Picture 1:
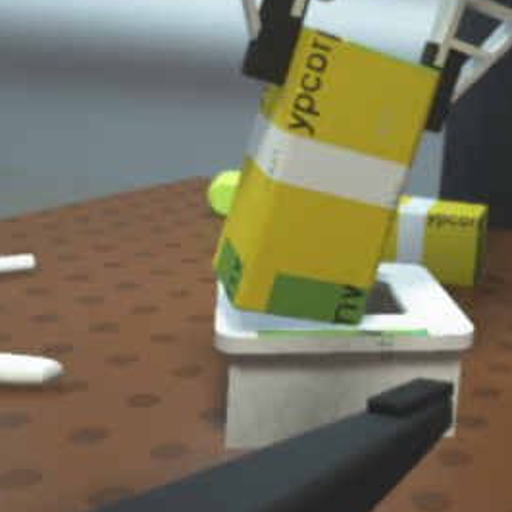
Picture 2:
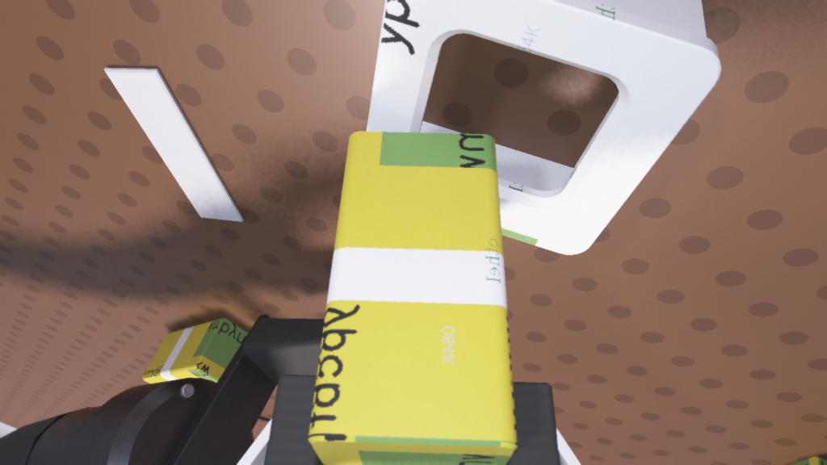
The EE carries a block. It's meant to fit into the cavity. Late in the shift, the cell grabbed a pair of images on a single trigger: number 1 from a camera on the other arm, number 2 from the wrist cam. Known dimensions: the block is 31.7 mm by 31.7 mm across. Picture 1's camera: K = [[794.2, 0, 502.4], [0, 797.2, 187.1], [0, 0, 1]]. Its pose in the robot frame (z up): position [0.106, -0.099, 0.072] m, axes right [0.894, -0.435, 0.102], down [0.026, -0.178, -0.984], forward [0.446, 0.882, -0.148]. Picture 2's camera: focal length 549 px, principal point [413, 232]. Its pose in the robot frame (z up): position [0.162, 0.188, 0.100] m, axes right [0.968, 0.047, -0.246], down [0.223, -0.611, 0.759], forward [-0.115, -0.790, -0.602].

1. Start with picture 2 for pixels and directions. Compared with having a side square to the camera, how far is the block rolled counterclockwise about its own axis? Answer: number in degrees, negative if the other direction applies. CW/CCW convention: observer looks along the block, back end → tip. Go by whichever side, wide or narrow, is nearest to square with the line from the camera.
0
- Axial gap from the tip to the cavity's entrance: 4.3 mm
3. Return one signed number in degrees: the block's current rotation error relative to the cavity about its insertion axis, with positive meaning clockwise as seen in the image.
-10
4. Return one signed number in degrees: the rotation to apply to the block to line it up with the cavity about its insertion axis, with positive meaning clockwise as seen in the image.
10
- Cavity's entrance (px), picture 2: [506, 131]
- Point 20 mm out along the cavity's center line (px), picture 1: [340, 219]
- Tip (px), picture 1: [284, 295]
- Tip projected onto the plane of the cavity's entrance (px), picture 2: [425, 166]
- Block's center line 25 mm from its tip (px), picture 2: [418, 269]
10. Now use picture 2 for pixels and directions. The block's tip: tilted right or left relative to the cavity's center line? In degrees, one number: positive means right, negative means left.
-13
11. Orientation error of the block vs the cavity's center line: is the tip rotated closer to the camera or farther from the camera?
Closer
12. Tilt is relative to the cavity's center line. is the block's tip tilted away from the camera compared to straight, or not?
no
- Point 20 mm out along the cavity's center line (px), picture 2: [491, 198]
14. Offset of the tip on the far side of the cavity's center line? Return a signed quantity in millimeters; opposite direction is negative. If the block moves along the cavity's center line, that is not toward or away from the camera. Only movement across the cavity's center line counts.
17.2
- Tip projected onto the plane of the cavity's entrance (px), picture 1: [283, 311]
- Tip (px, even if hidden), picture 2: [421, 178]
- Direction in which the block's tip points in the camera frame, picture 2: [0.03, -0.82, 0.57]
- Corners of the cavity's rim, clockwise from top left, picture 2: [443, 32], [629, 89], [555, 208], [410, 163]
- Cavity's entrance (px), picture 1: [334, 291]
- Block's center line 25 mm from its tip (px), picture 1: [314, 199]
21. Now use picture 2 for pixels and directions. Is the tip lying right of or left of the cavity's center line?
Left
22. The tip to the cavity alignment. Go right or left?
Right
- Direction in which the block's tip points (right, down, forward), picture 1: [-0.32, 0.94, 0.10]
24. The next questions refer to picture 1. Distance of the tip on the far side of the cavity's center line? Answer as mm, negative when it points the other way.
-19.3
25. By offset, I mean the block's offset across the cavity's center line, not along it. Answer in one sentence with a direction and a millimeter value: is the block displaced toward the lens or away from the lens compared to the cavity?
It is displaced 19.3 mm toward the lens.
